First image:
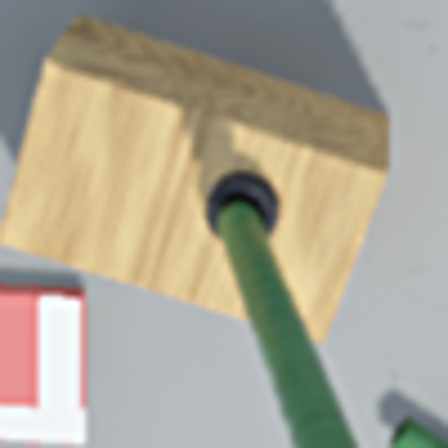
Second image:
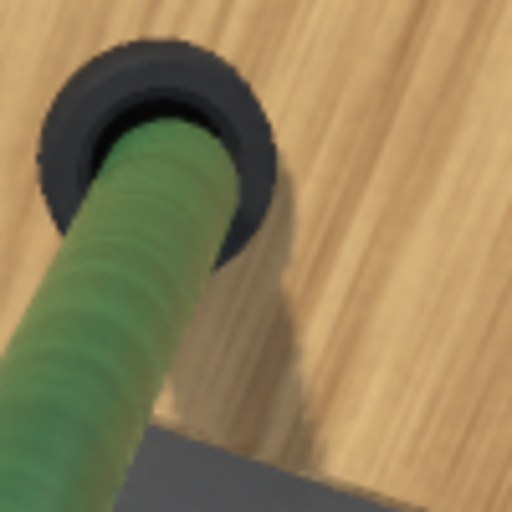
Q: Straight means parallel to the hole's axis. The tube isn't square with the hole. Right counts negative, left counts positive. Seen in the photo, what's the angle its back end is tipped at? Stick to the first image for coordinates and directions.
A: -11°

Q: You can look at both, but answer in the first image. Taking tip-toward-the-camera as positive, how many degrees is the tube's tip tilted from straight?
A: -8 degrees

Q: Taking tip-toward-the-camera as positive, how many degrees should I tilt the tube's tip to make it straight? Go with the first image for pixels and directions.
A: 8 degrees

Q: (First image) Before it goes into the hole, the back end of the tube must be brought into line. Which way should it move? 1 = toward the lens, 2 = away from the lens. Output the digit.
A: 2
